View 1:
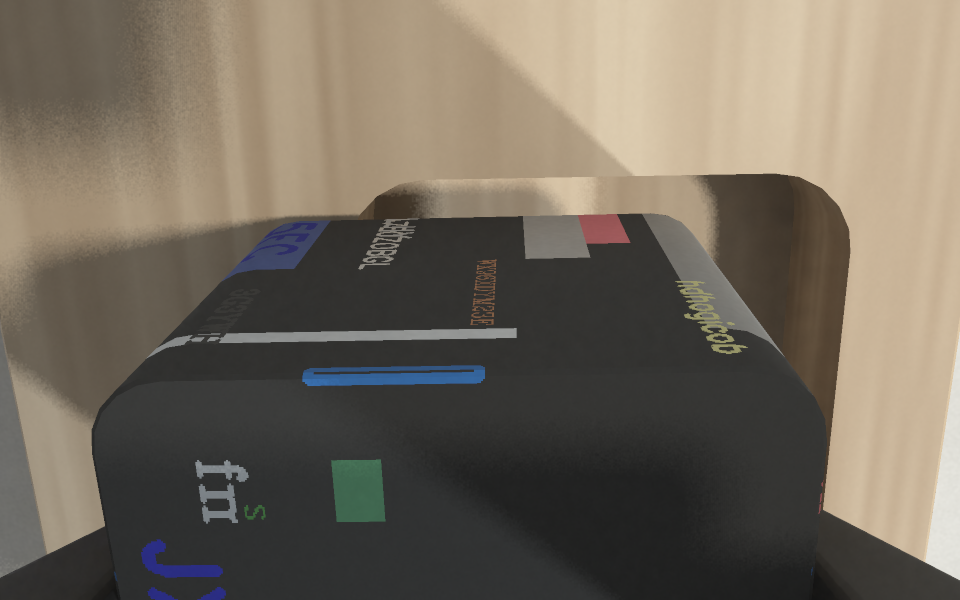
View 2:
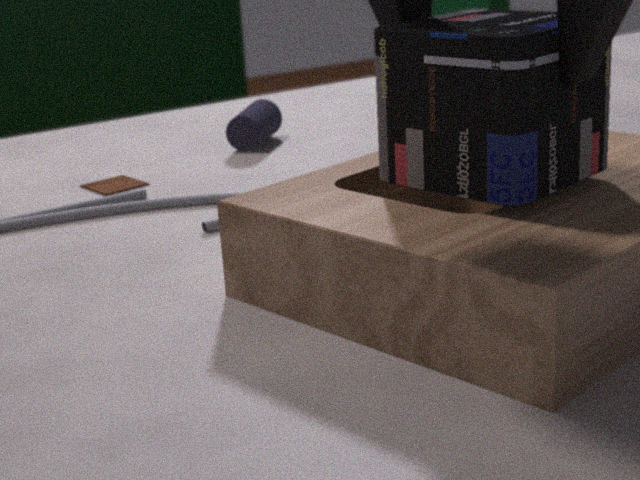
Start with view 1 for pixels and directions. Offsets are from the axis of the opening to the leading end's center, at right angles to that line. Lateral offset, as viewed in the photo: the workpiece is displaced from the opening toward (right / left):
Left

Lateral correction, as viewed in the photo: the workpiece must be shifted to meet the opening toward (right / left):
Right

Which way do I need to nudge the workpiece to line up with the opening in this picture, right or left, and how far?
Right, 14 mm
